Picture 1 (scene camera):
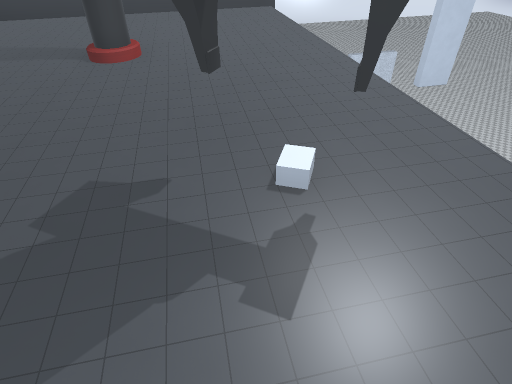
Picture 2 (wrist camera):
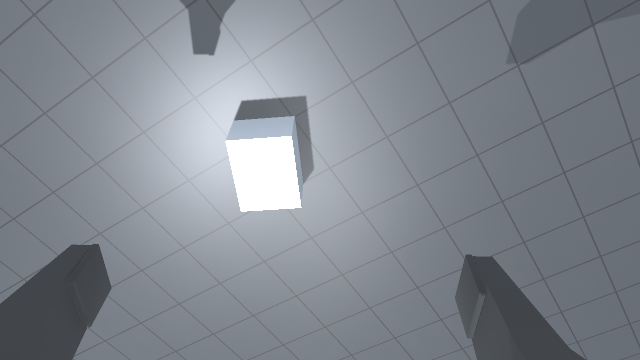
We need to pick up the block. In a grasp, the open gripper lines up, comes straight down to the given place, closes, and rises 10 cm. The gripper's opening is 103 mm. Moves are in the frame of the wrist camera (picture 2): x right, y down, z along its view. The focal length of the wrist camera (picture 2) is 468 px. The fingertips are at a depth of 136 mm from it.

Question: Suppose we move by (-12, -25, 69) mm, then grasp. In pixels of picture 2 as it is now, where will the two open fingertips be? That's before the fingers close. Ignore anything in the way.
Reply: (150, 180) and (384, 186)

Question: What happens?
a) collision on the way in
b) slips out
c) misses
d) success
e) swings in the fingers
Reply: d

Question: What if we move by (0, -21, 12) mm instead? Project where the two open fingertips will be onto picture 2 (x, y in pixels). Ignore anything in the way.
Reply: (124, 192) and (447, 201)

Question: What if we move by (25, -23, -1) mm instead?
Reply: (190, 188) and (545, 198)

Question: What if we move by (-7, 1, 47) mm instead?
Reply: (142, 247) and (404, 254)

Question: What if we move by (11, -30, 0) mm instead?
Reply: (143, 163) and (497, 173)

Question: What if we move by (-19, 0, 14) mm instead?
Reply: (67, 257) and (386, 267)

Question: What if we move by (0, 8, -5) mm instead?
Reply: (98, 297) and (464, 308)

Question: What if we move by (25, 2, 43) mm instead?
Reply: (221, 251) and (490, 259)
